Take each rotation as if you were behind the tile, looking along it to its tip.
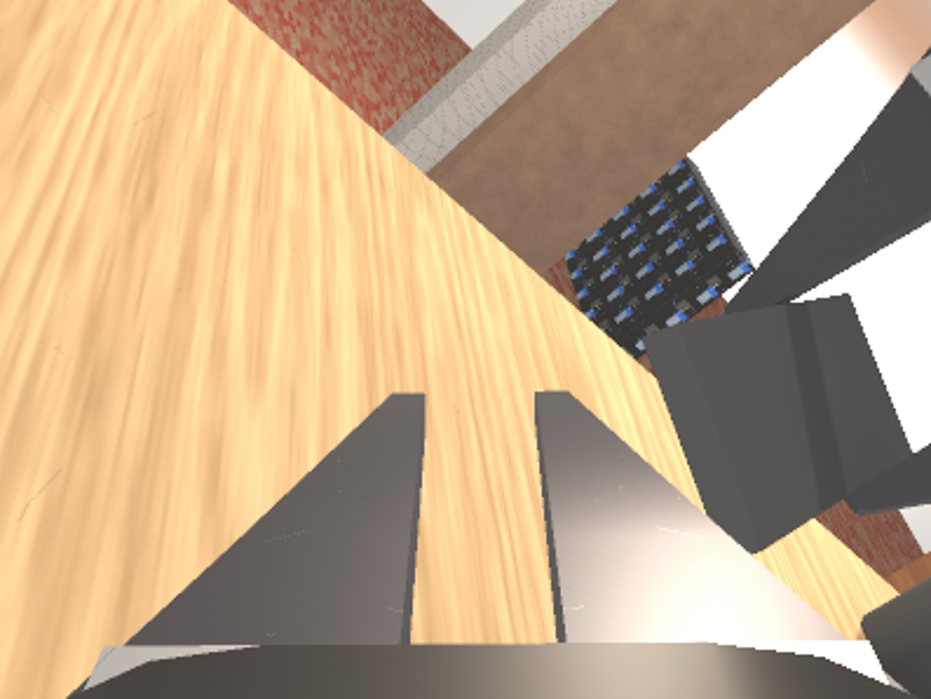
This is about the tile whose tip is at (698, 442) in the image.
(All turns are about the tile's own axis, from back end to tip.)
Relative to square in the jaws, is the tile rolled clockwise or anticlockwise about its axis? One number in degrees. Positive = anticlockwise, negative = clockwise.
15.8
